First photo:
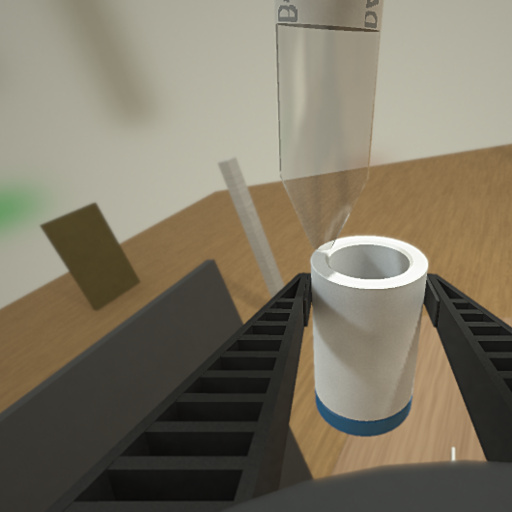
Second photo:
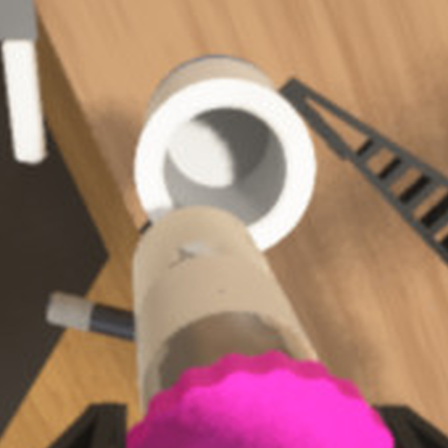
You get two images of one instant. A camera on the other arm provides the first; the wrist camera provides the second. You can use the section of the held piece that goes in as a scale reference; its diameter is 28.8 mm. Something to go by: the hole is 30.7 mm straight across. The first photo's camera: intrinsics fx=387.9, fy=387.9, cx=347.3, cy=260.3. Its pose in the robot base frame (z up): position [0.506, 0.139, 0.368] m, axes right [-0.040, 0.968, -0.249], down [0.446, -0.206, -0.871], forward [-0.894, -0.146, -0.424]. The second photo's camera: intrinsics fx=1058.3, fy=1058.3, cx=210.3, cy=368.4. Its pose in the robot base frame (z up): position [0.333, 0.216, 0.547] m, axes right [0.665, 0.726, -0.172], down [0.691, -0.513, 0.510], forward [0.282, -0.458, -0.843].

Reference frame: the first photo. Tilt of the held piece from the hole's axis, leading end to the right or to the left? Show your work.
Leading end at [322, 246]
50 mm back along its center line: [326, 93]
If it were straight, that would be at [319, 92]
The difference has a component of 7.6 px to the right
At about 3.39 px/mm, that's 7.6 / 3.39 = 2.2 mm
Its tail end leans asin(2.2 / 50) = 3° that way, so its leading end points to the left
Answer: Left
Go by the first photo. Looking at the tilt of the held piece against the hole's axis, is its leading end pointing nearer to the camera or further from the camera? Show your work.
If it were straight, the held piece would be seen about 66° from end-on
It's seen about 63° from end-on
Its tail end leans 66 - 63 = 3° nearer to the camera, so its leading end points further from the camera
Answer: Further
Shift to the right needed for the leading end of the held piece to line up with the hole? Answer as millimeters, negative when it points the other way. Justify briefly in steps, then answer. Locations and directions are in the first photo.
Leading end at [322, 246], hole at [369, 258]
Gap along the axis ≈ 7.1 mm
Pushed straight in, it lands at [322, 264]
Its miss has a component of 46.5 px to the left
Scale that way ≈ 2.71 px/mm
Offset = 46.5 / 2.71 = 17.2 mm
Answer: 17.2
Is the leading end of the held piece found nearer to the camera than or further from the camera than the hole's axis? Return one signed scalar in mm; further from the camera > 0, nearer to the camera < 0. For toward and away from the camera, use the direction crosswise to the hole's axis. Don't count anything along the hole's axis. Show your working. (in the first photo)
Leading end at [322, 246], hole at [369, 258]
Gap along the axis ≈ 7.1 mm
Pushed straight in, it lands at [322, 264]
Its miss has a component of 6.4 px nearer to the camera
Scale that way ≈ 1.21 px/mm
Offset = 6.4 / 1.21 = 5.3 mm
Answer: -5.3
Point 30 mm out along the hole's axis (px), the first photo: [372, 179]
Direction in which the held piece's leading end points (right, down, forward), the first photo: [-0.06, 0.87, 0.48]
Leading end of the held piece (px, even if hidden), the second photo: [190, 242]
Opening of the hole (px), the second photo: [225, 171]
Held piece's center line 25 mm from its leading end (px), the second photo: [197, 269]
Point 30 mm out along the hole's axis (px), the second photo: [230, 197]
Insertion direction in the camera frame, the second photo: [-0.02, -0.36, 0.93]
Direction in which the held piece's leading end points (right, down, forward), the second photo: [-0.09, -0.35, 0.93]
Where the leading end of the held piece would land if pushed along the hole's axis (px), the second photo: [189, 235]
